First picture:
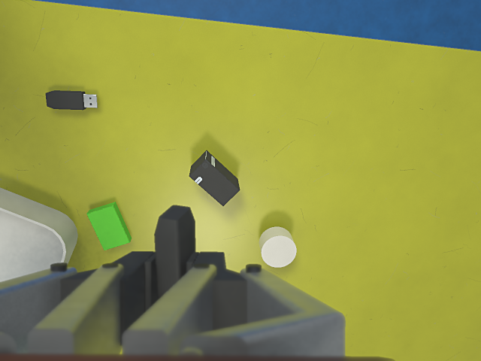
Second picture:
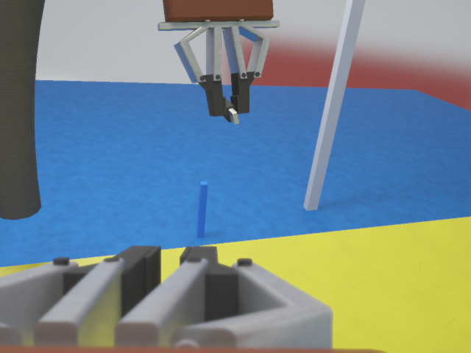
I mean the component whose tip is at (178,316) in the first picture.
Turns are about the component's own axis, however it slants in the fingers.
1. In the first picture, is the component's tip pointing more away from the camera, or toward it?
Away
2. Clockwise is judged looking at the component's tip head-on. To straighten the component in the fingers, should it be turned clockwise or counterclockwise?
Clockwise
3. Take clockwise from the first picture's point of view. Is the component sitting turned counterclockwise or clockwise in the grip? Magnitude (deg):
Clockwise, 15°
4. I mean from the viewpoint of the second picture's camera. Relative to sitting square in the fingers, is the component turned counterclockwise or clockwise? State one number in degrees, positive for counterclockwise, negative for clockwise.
15
